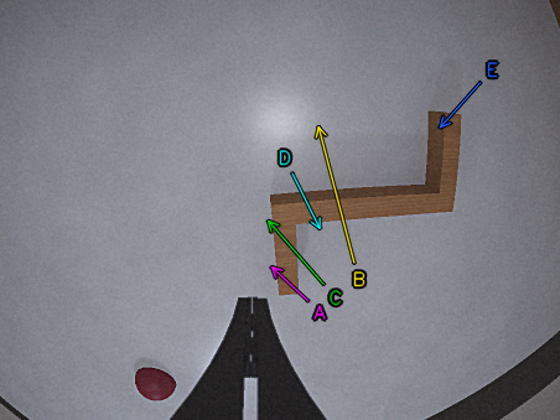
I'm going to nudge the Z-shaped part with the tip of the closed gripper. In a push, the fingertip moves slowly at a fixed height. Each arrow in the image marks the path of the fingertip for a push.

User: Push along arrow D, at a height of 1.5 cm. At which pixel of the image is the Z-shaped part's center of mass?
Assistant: [367, 202]

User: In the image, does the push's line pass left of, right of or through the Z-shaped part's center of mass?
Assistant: Left of it

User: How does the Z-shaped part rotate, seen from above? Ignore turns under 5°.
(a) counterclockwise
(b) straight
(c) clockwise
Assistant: a
